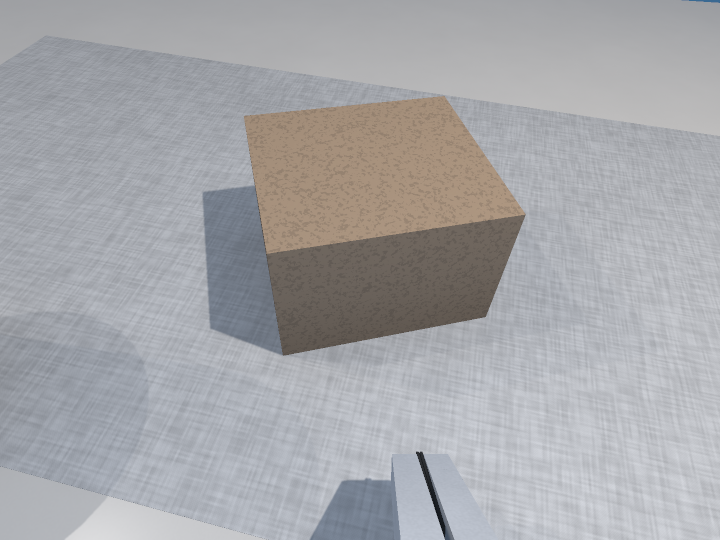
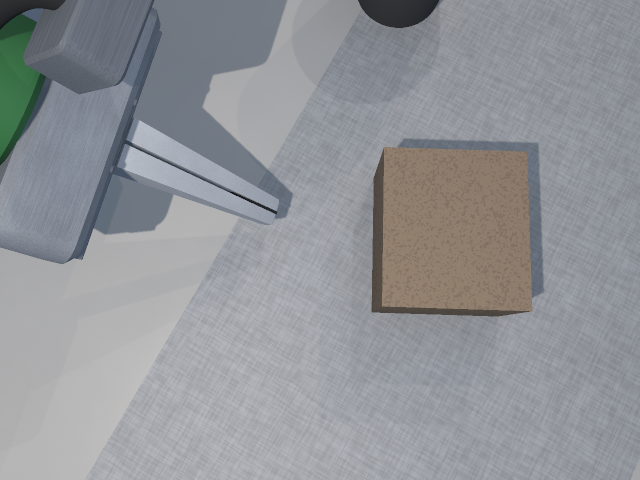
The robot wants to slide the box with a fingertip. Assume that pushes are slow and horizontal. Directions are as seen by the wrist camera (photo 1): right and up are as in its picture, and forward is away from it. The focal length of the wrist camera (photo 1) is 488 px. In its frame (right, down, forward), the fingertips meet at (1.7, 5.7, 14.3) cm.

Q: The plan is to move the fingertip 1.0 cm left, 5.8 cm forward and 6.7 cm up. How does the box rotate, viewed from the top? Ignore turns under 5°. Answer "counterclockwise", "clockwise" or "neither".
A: neither

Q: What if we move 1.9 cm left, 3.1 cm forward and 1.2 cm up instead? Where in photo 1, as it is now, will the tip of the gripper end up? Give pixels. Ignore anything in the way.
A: (355, 397)

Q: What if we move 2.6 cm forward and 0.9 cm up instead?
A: (409, 410)

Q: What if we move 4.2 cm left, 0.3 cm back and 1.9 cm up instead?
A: (275, 403)

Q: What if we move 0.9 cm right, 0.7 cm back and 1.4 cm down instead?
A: (454, 525)
